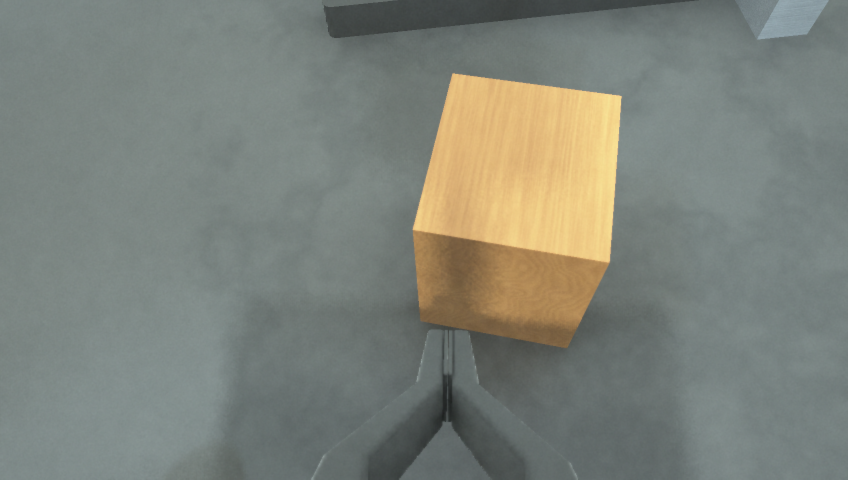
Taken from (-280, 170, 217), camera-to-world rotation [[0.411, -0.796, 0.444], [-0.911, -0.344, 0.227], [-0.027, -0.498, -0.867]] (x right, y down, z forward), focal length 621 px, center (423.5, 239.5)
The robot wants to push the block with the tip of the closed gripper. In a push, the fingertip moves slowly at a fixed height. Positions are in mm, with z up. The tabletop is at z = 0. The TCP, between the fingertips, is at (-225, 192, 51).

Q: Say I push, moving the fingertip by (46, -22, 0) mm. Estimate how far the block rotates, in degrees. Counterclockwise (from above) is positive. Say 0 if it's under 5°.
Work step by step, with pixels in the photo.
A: The push goes from (448, 352) to (573, 248).
In the photo, it goes mostly right.
The center of mass is at (512, 217). Projected to the push's height, it's at (517, 188).
The push's line passes below the center of mass.
Pushing right, below the center of mass, turns it counterclockwise.
Answer: 24
